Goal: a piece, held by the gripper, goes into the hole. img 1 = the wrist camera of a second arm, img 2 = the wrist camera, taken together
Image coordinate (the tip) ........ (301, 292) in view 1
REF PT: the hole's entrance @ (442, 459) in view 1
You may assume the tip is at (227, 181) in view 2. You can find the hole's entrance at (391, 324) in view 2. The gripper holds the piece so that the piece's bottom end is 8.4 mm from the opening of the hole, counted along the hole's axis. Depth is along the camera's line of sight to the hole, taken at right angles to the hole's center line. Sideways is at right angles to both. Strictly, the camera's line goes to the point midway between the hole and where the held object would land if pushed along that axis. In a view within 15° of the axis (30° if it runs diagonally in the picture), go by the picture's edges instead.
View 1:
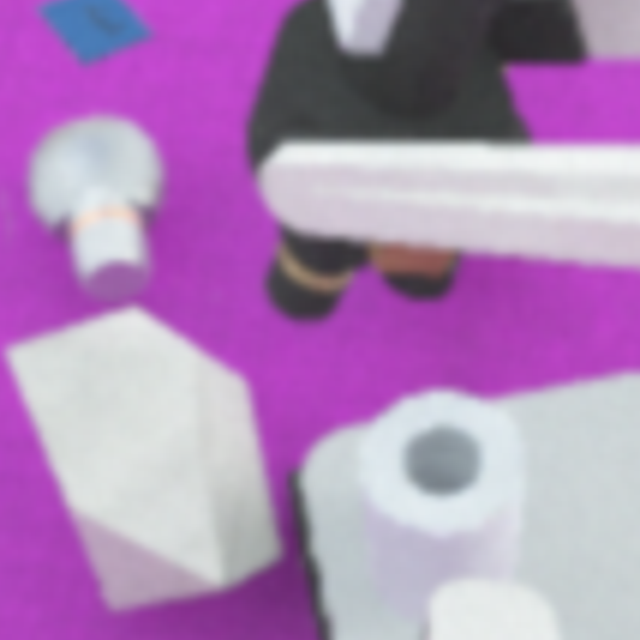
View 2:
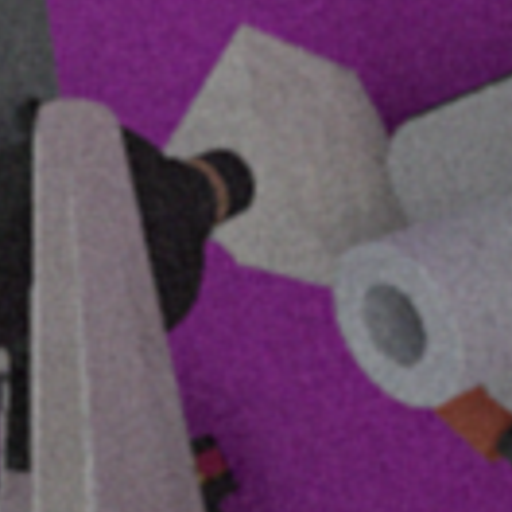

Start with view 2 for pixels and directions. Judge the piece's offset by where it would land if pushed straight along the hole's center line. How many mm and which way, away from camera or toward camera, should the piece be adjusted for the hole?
14 mm toward the camera.

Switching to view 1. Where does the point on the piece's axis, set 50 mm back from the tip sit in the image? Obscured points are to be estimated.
(410, 48)

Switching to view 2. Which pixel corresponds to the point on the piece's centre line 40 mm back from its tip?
(64, 251)

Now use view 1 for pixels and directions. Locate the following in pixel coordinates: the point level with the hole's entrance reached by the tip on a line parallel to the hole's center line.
(305, 328)

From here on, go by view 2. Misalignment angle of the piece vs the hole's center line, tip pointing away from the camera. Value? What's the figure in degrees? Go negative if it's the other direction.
19

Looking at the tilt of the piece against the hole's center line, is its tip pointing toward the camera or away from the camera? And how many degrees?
Away, 19°

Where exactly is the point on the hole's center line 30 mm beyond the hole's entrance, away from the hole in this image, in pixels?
(230, 393)

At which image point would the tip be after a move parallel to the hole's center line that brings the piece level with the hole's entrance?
(266, 170)

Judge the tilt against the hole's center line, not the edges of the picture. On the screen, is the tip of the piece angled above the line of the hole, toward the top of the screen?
Yes

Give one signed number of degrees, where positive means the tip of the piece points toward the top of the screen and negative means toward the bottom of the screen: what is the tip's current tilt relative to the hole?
6
